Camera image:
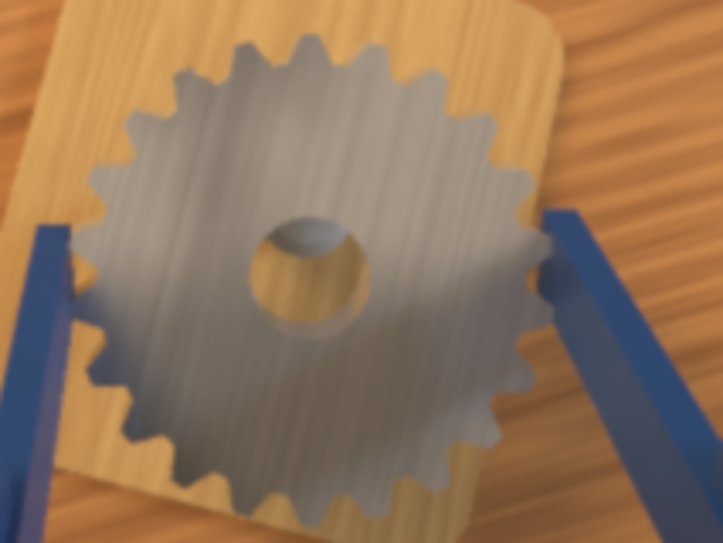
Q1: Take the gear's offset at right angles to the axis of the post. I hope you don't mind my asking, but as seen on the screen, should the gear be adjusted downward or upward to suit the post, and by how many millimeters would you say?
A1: Upward, 6.4 mm
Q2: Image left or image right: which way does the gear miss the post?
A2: Image left
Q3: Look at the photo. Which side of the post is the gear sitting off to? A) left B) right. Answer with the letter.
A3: A
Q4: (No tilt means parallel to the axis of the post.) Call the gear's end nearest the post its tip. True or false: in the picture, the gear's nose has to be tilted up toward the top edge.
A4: False
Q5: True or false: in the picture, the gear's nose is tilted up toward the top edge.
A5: True
